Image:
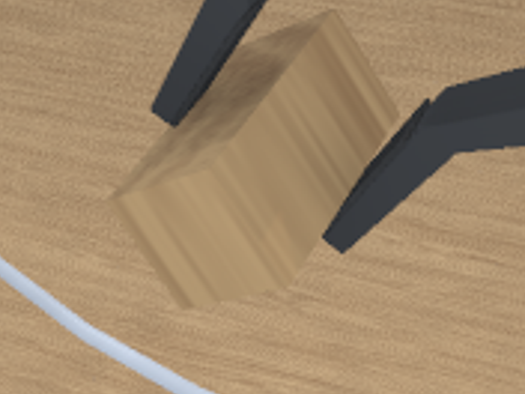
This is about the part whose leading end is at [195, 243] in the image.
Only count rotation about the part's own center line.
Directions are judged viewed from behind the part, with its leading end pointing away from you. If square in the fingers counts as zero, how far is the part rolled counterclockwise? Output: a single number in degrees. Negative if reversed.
27

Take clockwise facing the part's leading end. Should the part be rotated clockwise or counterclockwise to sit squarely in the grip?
counterclockwise

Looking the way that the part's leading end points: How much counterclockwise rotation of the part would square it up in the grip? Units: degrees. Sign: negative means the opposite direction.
-27
